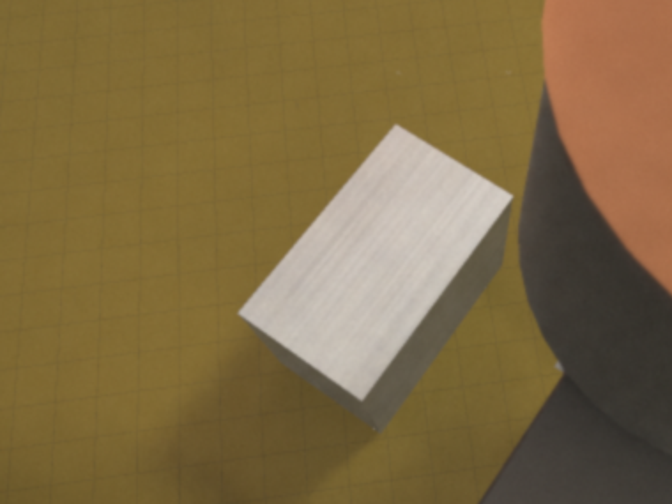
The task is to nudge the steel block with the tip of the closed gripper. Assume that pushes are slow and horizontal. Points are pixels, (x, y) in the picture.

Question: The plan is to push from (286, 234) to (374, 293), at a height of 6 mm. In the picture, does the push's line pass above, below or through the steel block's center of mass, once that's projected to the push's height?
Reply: Through it

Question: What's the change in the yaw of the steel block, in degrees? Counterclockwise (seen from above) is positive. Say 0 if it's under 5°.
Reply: 0
